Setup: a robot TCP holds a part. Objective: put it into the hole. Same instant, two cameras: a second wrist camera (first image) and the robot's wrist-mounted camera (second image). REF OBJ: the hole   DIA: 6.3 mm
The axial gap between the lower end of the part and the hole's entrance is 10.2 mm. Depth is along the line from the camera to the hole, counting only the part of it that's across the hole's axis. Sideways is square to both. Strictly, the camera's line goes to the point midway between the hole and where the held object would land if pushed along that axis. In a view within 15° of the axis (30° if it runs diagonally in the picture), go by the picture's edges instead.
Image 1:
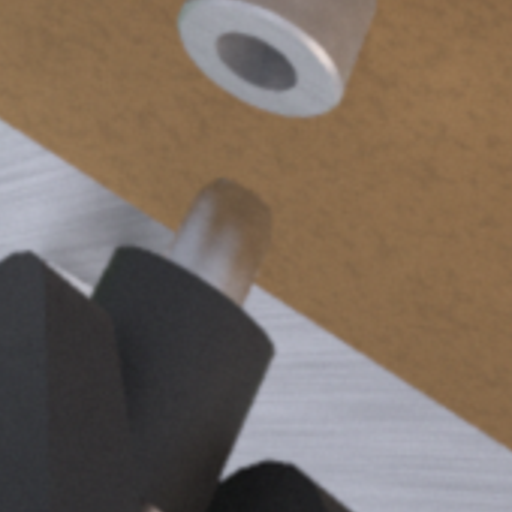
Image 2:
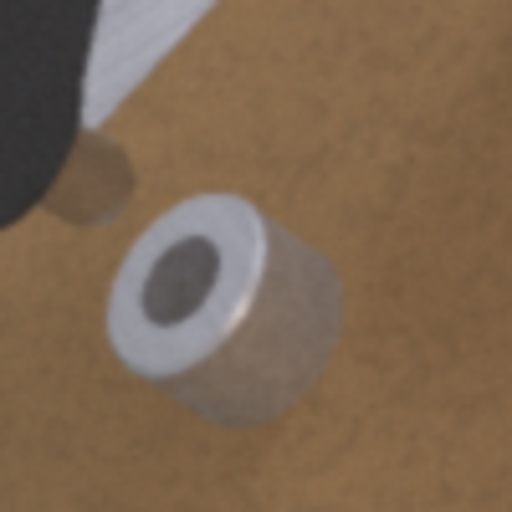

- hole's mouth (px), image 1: (255, 62)
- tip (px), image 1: (243, 198)
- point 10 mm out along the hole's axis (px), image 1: (198, 188)
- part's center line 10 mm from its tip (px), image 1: (168, 351)
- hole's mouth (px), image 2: (180, 280)
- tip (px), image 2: (111, 192)
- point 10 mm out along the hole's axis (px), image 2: (69, 205)
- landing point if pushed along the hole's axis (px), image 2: (226, 270)
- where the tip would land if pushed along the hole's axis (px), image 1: (299, 65)
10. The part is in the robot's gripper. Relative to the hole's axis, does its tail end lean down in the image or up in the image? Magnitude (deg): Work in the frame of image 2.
down, 6°
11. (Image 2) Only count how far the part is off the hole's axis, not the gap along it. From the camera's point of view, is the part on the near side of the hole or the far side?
The near side.
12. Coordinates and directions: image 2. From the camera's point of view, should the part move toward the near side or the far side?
Toward the far side.
